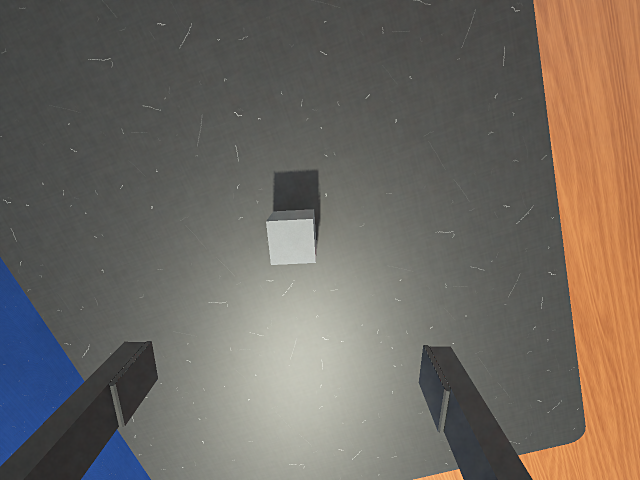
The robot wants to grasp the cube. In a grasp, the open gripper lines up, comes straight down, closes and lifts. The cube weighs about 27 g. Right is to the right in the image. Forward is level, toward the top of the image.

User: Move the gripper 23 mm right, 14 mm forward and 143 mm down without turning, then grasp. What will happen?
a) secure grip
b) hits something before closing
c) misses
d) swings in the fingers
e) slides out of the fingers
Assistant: b
